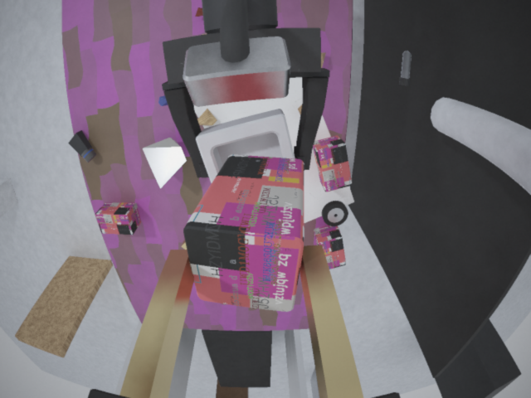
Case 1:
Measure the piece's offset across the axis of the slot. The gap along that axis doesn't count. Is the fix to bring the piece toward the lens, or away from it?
Toward the lens, 2 mm.
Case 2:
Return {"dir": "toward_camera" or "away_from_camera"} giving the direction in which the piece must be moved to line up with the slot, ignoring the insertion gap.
{"dir": "toward_camera"}
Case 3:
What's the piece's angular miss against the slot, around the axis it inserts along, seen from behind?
16 degrees clockwise
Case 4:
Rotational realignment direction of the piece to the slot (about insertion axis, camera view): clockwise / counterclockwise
counterclockwise
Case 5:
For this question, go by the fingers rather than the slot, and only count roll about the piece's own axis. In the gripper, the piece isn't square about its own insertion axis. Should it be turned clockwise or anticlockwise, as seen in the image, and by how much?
anticlockwise, 4°
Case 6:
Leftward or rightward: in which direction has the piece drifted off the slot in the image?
Rightward
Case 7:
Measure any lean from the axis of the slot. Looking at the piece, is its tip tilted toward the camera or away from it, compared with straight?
toward
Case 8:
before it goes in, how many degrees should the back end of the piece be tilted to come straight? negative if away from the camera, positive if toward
+3°
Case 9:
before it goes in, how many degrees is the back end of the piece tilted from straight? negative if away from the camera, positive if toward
-3°
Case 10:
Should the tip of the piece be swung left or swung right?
It should be swung left.
